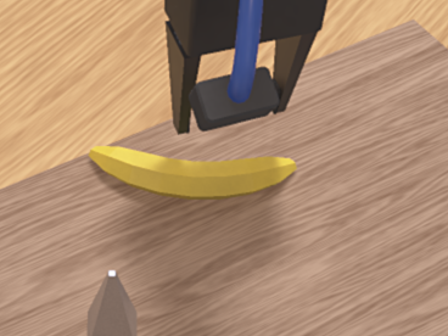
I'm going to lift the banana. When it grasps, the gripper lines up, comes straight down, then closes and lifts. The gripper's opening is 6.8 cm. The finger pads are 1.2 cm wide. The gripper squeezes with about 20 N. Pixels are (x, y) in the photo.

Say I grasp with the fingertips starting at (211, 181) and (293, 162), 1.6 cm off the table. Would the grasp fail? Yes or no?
Yes
